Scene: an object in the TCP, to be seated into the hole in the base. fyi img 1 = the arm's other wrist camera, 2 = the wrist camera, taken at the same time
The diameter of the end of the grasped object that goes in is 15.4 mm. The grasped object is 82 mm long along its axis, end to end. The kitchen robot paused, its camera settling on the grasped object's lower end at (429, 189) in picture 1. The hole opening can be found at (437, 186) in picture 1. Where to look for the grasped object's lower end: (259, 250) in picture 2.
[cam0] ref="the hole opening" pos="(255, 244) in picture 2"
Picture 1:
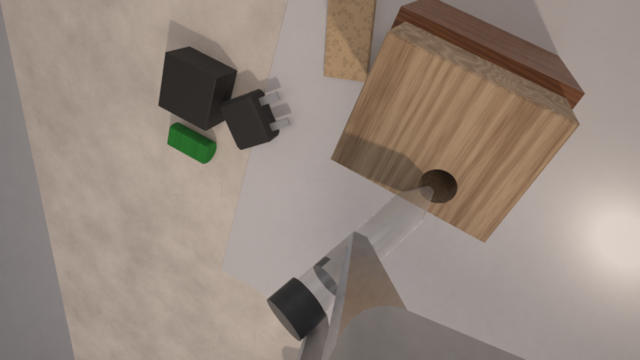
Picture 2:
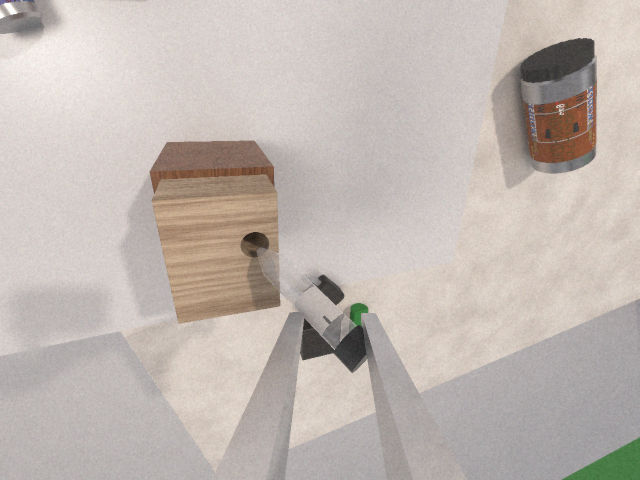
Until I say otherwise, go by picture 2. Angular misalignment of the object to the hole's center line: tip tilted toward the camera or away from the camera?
toward
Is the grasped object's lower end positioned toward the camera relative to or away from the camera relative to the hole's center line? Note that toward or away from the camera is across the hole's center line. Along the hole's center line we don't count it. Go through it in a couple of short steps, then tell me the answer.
Picture 2: tip at (259, 250), hole at (255, 244)
Picture 1: tip at (429, 189), hole at (437, 186)
Let g be the gap along the axis, d the offset away from picture 2's camera, and s the offset to the right in picture 2
s ≈ 1.4 mm
In picture 2 it looks 3.4 mm out along the axis: 0.47 g + 0.88 d - 0.01 s = 3.4
In picture 1 it looks -2.7 mm across the axis (right is positive): -1.0 d - 0.06 s = -2.7
Solving: g = 2.4 mm, d = 2.6 mm
=> away
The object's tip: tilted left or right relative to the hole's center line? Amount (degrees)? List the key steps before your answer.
Tip at (259, 250)
50 mm back along its center line: (318, 310)
If it were straight, that would be at (275, 303)
The difference has a component of 42.0 px right
At about 2.13 px/mm, that's 42.0 / 2.13 = 19.7 mm
Its back end leans asin(19.7 / 50) = 23° that way, so its tip points left
=> left, 23 degrees
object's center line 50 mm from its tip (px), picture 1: (347, 263)
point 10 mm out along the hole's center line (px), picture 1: (434, 197)
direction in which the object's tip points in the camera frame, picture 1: [0.74, -0.55, 0.39]
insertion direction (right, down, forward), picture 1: [0.36, -0.42, 0.83]
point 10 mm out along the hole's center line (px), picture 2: (257, 253)
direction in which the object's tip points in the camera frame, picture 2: [-0.68, -0.60, 0.42]
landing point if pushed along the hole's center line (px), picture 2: (258, 248)
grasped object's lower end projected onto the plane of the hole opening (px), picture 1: (430, 187)
